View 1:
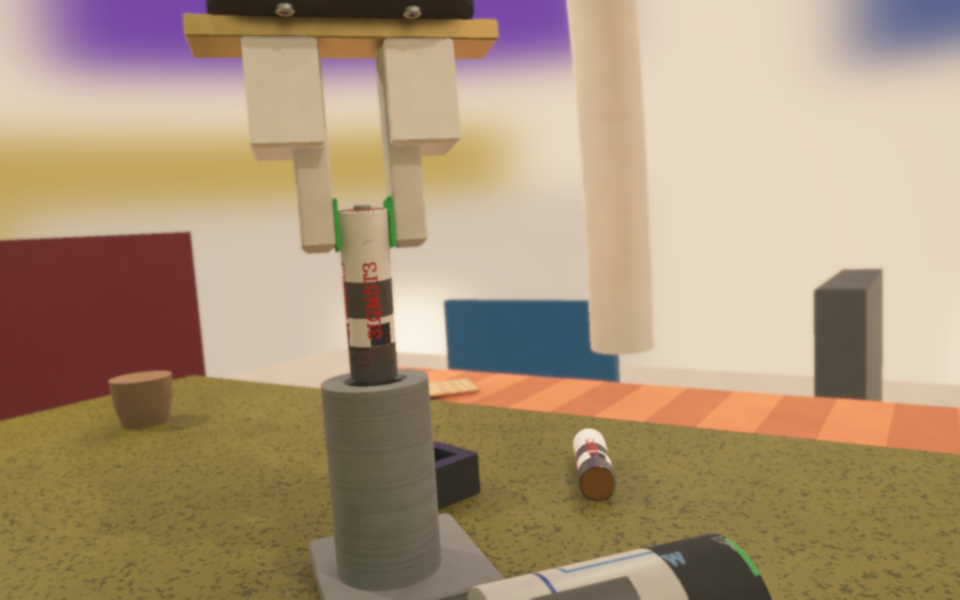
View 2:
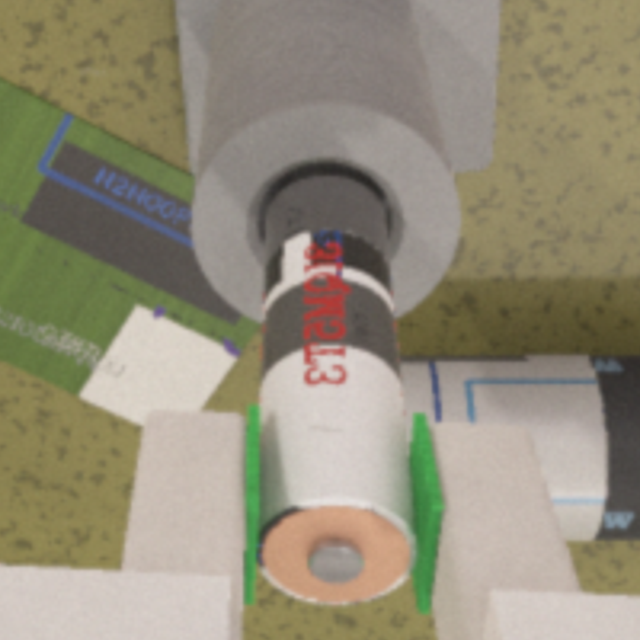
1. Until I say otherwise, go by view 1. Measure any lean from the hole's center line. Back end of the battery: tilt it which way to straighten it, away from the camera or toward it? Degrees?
Away from the camera, 6°
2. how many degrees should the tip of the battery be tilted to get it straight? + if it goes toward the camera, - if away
+6°
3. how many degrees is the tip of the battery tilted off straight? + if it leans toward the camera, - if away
-6°
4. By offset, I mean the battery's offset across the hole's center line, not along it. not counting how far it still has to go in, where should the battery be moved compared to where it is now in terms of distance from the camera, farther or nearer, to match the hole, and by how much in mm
nearer, 1 mm
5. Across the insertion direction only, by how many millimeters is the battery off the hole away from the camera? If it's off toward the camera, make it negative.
+1 mm
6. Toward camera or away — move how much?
1 mm toward the camera.
